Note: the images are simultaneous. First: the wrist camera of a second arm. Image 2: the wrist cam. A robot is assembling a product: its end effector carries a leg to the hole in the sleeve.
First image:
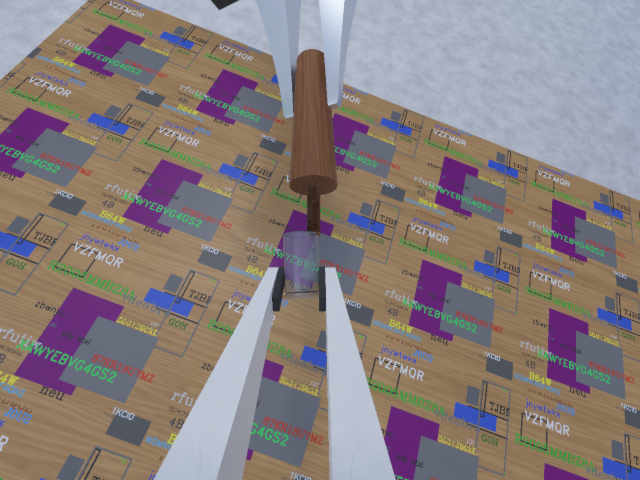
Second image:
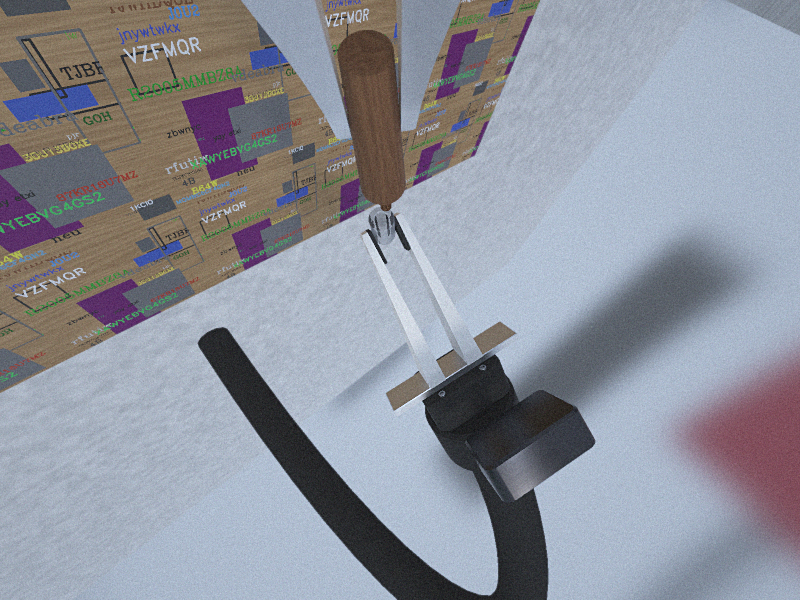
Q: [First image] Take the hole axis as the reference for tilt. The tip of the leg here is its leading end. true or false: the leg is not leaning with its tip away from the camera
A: true
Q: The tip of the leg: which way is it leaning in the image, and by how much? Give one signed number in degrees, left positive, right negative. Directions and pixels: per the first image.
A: 1.8°
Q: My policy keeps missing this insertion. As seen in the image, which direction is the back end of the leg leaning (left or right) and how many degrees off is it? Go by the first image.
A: Right, 1.8 degrees
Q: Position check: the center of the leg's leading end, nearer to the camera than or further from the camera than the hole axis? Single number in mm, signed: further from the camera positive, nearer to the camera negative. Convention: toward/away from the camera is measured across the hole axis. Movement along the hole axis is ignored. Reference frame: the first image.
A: 4.0
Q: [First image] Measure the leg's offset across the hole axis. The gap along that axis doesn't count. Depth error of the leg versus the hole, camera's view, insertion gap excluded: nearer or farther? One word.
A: farther
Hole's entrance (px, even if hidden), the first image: (300, 234)
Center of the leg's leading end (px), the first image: (313, 234)
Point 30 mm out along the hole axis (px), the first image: (298, 165)
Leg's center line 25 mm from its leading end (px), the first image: (313, 180)
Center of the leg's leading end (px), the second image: (386, 206)
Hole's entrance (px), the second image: (381, 218)
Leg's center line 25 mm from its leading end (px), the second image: (382, 180)
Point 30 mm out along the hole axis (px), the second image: (377, 194)
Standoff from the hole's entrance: 0.7 mm
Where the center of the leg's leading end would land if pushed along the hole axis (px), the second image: (386, 207)
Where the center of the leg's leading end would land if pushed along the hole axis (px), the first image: (313, 236)
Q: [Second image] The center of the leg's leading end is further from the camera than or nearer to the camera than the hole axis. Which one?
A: Further
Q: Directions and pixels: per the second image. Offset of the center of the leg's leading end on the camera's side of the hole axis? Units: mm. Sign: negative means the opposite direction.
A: -6.0
